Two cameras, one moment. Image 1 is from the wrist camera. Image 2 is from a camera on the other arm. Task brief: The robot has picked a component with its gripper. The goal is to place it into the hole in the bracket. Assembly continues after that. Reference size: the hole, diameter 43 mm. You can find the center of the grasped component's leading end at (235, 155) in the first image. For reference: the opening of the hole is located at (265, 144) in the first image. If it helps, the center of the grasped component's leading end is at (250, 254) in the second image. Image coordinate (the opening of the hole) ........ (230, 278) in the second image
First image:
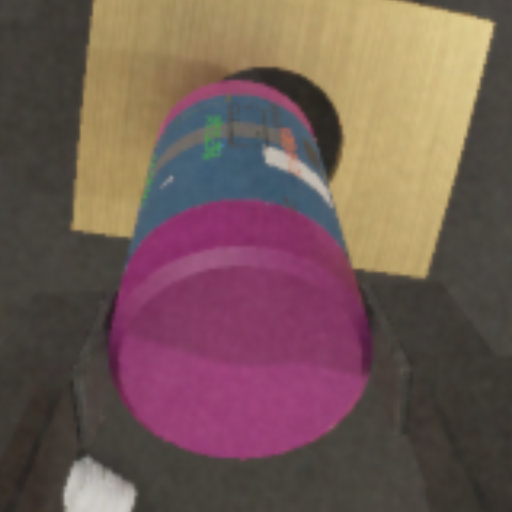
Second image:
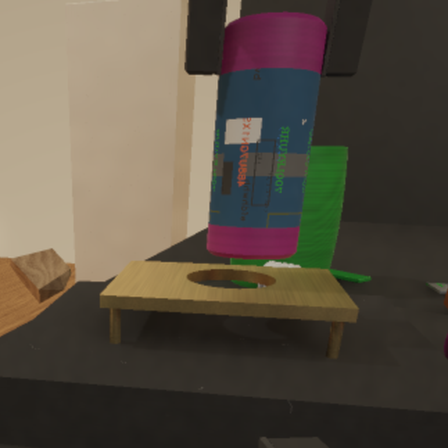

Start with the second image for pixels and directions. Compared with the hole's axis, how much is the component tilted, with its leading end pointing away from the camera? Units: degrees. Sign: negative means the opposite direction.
-3

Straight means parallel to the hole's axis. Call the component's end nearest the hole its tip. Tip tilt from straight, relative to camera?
3° toward the camera.
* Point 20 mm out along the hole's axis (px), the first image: (268, 169)
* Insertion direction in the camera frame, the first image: [-0.04, -0.44, 0.90]
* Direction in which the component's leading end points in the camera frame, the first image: [-0.03, -0.48, 0.88]
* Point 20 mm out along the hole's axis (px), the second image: (234, 234)
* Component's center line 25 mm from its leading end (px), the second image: (256, 196)
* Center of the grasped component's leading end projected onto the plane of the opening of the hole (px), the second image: (247, 278)
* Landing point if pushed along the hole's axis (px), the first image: (235, 142)

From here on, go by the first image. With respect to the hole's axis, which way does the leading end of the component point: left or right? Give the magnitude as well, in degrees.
0 degrees
